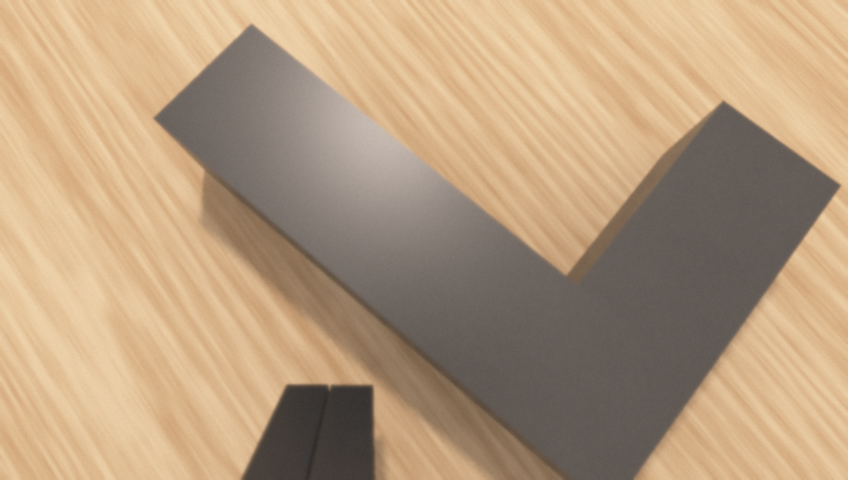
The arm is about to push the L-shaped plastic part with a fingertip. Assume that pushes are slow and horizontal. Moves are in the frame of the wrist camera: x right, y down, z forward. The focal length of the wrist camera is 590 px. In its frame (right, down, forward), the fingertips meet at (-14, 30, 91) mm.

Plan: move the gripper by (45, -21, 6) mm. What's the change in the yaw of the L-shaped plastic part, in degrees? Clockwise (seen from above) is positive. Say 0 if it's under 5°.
-29

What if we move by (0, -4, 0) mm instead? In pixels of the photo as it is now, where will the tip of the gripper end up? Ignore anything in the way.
(332, 406)

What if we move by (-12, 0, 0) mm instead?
(250, 435)

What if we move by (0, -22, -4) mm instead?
(327, 298)

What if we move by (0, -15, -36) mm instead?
(271, 398)
